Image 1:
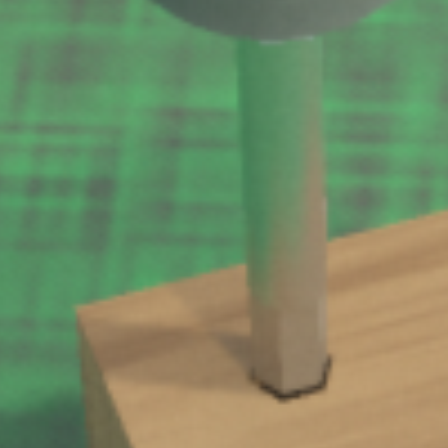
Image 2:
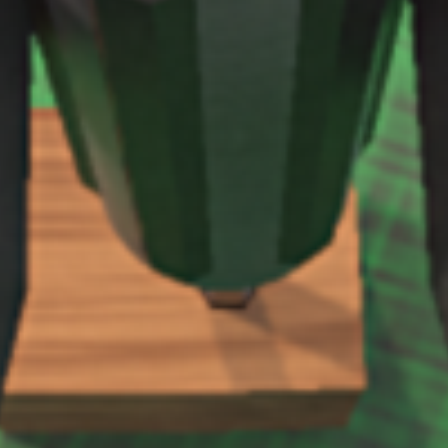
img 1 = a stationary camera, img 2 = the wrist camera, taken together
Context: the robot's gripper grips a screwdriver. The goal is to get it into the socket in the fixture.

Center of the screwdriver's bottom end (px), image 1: [290, 367]
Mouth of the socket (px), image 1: [290, 369]
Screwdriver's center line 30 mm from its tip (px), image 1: [280, 92]
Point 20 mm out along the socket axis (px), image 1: [283, 190]
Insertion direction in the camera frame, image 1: [0.06, 0.70, 0.72]
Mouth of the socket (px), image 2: [227, 281]
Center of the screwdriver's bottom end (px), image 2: [227, 281]
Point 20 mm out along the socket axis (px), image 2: [226, 239]
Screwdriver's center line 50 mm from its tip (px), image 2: [224, 153]
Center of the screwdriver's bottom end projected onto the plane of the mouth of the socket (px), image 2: [227, 281]
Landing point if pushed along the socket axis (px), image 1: [290, 369]
